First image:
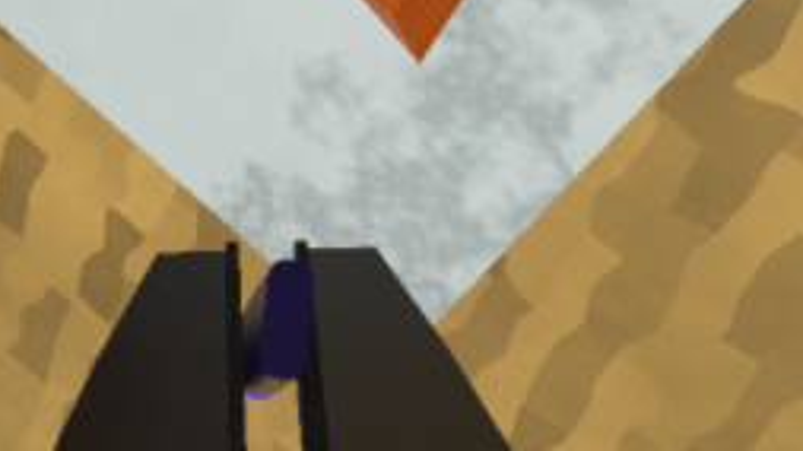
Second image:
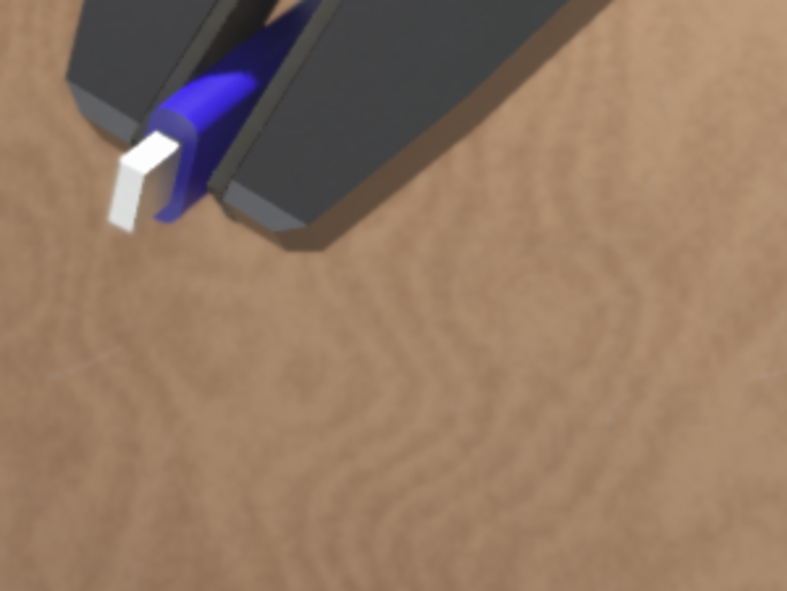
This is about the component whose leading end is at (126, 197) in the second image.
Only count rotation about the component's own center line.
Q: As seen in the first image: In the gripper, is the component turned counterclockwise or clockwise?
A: clockwise
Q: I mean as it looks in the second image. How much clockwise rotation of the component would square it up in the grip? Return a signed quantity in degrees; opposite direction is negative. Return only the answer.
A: 8
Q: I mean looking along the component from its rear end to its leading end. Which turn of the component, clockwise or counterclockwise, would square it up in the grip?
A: counterclockwise
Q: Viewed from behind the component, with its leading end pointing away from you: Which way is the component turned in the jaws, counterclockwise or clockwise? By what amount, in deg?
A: clockwise, 8 degrees
